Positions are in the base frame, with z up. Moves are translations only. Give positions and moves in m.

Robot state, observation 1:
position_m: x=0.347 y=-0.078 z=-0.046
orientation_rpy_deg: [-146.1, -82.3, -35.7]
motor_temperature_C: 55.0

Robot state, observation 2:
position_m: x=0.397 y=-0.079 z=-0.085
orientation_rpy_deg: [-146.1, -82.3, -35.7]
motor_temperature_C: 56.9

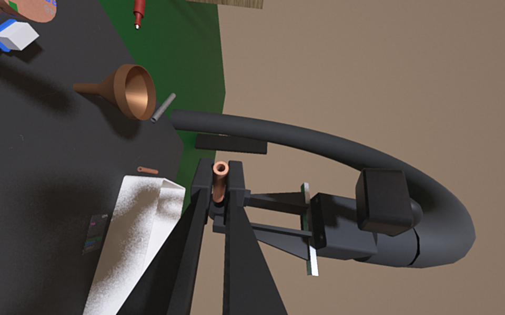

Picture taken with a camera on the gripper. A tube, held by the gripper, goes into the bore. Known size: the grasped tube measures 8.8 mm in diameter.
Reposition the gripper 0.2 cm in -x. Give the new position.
x=0.395 y=-0.079 z=-0.085
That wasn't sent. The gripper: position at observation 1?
x=0.347 y=-0.078 z=-0.046
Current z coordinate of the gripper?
-0.085 m
